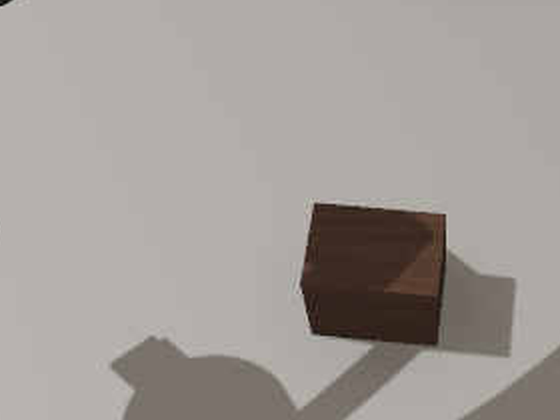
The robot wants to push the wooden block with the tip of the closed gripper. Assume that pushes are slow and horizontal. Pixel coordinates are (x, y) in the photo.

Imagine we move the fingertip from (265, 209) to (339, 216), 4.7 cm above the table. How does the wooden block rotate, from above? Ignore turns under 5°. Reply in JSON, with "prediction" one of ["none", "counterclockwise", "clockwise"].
{"prediction": "clockwise"}
